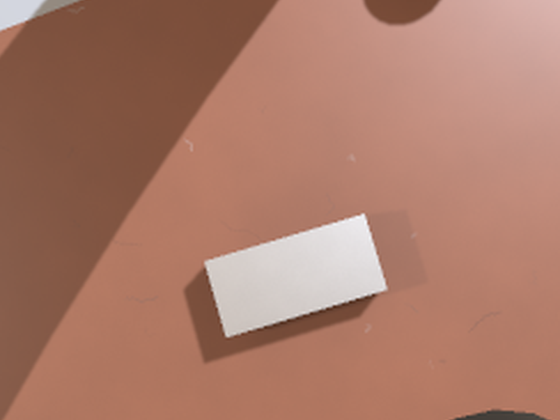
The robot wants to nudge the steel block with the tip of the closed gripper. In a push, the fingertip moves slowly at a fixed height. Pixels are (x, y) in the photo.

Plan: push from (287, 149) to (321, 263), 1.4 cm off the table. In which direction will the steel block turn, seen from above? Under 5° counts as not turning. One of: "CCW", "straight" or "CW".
CW
